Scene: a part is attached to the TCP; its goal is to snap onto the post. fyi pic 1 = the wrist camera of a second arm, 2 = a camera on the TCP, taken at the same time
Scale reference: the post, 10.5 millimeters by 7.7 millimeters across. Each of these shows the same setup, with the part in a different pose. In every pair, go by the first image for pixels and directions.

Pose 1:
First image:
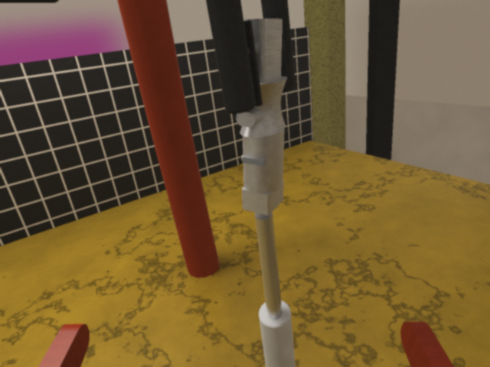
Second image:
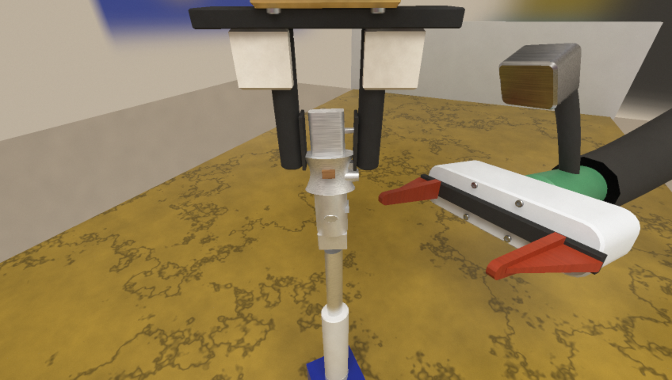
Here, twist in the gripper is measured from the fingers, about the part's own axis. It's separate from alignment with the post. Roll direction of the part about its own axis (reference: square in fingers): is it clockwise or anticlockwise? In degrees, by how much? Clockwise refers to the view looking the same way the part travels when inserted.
0 degrees

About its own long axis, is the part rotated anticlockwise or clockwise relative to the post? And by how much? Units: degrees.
24 degrees clockwise

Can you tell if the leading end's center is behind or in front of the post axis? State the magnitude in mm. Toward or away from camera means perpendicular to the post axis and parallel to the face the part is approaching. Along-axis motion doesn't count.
0.0 mm

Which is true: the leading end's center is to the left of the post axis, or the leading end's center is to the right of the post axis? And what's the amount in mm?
0.2 mm right

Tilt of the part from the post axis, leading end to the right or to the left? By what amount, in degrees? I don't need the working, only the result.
6 degrees left
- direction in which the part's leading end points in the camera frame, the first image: [0.02, 0.91, 0.42]
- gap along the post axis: 4.3 mm

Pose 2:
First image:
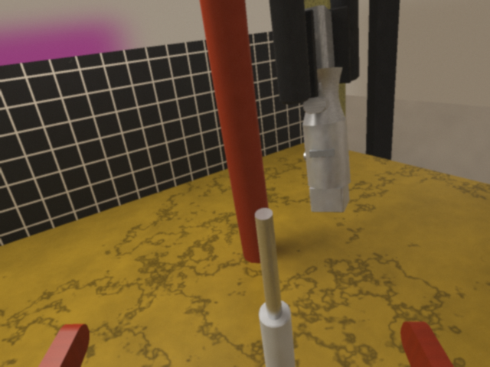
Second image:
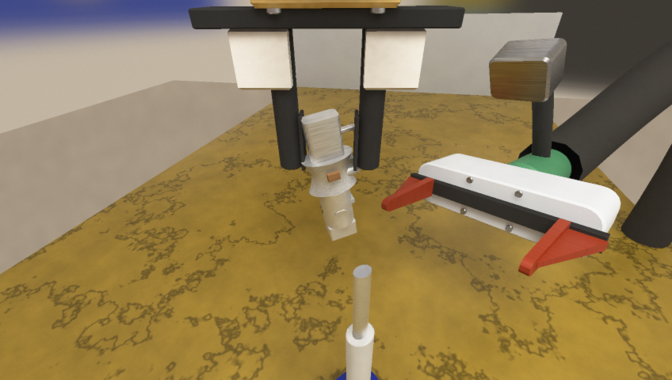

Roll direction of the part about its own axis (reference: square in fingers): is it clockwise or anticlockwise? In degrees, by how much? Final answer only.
19 degrees anticlockwise

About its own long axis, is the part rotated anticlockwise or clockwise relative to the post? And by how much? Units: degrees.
18 degrees clockwise

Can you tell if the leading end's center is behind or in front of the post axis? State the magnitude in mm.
6.3 mm in front

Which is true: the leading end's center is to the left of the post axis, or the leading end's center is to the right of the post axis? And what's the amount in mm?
27.4 mm right

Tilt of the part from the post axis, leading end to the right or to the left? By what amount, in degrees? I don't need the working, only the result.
2 degrees right
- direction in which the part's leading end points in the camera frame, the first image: [0.13, 0.96, 0.23]
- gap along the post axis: 5.3 mm

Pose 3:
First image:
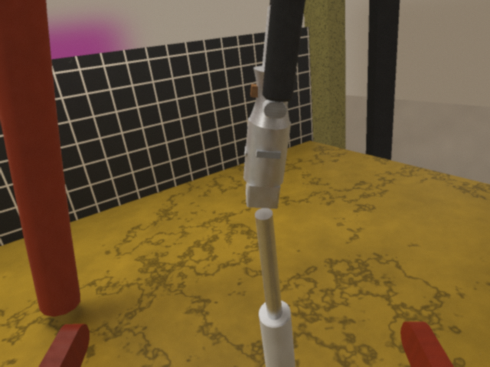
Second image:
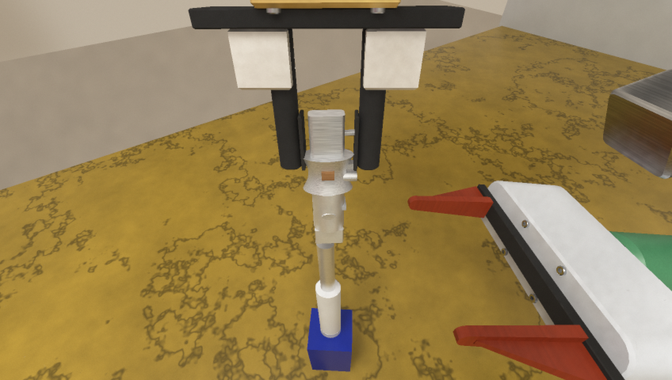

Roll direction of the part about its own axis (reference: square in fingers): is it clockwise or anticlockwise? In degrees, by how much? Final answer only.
4 degrees anticlockwise

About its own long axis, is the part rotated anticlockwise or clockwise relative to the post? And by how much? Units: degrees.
6 degrees anticlockwise

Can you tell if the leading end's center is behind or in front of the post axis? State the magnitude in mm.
2.5 mm in front

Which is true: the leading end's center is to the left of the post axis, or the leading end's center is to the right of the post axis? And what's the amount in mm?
0.5 mm left

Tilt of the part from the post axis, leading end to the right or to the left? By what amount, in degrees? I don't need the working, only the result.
11 degrees left
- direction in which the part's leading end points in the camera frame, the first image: [-0.08, 0.91, 0.41]
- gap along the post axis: 8.0 mm

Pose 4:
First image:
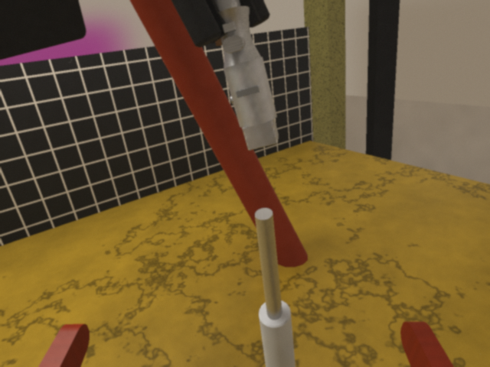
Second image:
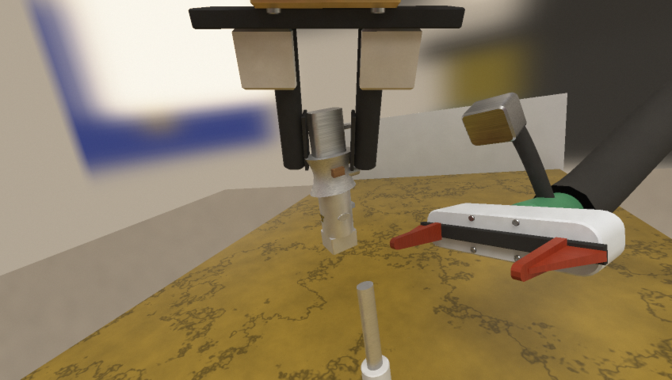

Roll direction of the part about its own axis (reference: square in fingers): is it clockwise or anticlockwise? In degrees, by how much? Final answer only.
31 degrees anticlockwise

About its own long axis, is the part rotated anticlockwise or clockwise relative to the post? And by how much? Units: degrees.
1 degree clockwise

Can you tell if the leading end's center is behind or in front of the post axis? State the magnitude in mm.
10.5 mm behind

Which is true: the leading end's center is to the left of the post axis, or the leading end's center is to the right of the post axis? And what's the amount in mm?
3.3 mm right

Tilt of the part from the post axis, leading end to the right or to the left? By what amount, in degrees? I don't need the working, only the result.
9 degrees right
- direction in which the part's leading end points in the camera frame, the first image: [0.27, 0.91, 0.32]
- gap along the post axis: 28.2 mm

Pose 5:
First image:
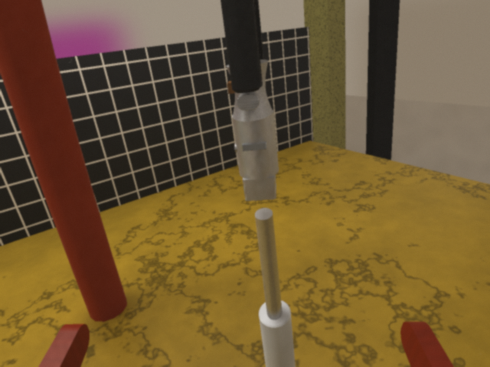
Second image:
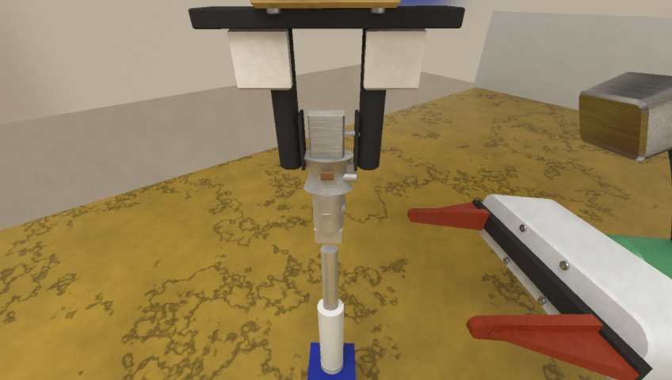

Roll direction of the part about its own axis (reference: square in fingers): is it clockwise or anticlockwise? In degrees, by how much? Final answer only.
0 degrees

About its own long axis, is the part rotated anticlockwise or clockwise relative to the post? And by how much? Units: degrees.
0 degrees

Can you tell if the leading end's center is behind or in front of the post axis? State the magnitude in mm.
0.0 mm

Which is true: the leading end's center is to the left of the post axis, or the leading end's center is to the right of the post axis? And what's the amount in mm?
0.0 mm

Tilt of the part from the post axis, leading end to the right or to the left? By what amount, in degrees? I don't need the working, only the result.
0 degrees
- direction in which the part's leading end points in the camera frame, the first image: [0.12, 0.91, 0.39]
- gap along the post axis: 10.2 mm

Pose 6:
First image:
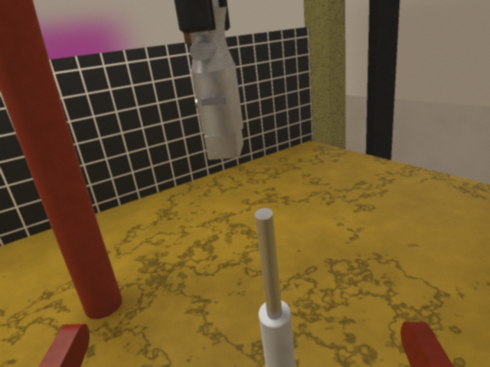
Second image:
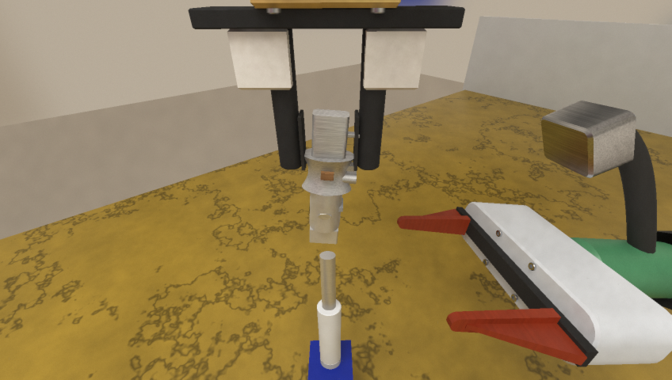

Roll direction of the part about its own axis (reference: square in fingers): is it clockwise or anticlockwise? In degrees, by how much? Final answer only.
0 degrees

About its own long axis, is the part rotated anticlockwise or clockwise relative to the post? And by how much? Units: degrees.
1 degree clockwise

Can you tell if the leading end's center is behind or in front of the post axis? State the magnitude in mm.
3.0 mm behind

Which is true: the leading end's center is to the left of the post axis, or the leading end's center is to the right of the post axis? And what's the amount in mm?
12.0 mm left
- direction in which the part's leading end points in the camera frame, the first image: [0.12, 0.88, 0.46]
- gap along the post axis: 28.8 mm
